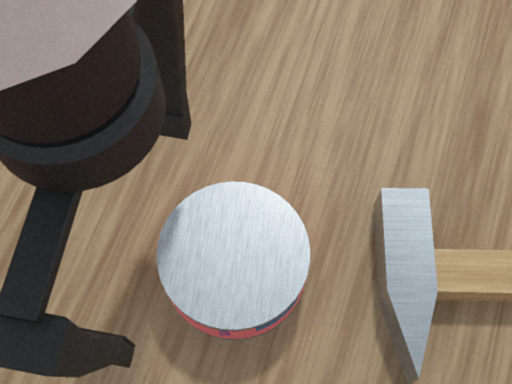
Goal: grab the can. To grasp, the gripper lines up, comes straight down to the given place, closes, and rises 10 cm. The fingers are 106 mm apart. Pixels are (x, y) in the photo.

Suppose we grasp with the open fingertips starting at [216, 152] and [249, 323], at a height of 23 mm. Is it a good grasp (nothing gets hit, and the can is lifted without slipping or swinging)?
No.
